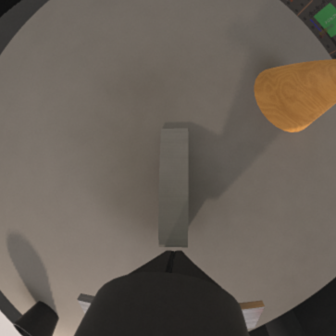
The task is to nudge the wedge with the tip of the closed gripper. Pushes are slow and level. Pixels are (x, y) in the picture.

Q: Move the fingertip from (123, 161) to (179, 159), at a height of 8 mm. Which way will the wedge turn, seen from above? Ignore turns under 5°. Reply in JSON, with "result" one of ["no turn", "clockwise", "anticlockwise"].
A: {"result": "clockwise"}
